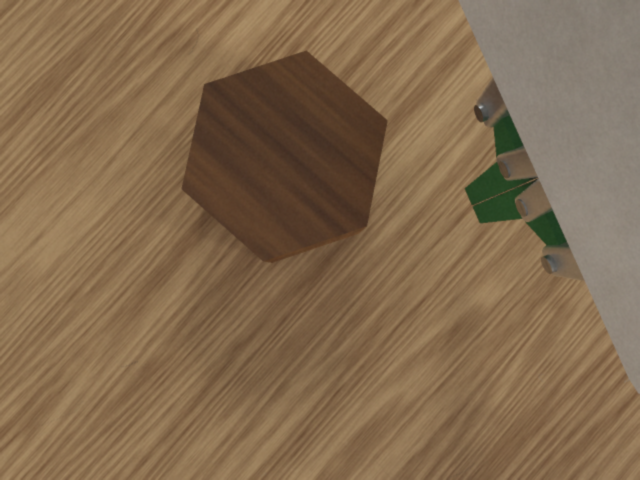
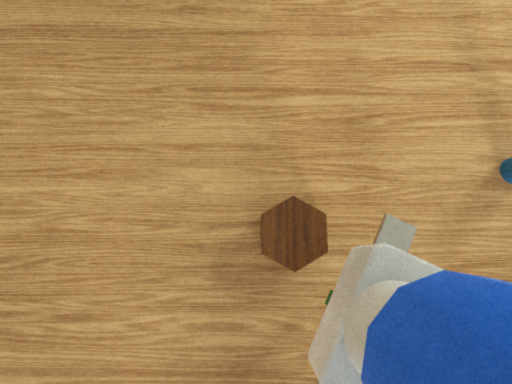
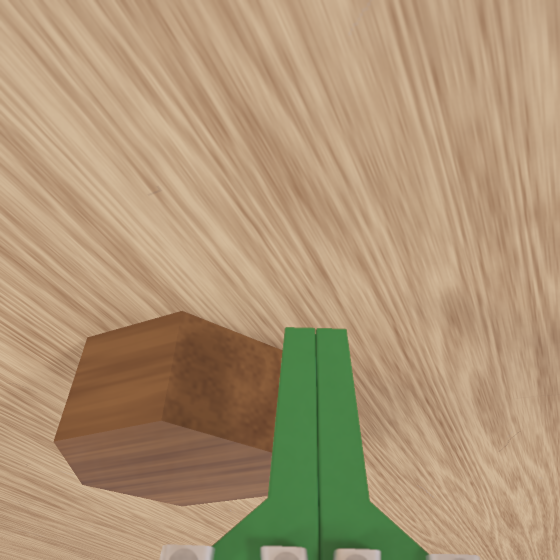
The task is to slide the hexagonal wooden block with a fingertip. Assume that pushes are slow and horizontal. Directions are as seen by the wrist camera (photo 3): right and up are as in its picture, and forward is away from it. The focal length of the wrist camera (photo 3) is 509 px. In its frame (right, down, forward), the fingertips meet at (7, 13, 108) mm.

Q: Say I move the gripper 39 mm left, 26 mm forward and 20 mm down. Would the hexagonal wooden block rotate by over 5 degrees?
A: Yes.

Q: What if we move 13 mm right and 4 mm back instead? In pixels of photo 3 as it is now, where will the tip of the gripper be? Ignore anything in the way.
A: (378, 342)

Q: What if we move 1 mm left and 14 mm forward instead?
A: (307, 333)

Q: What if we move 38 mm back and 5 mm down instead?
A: (333, 408)
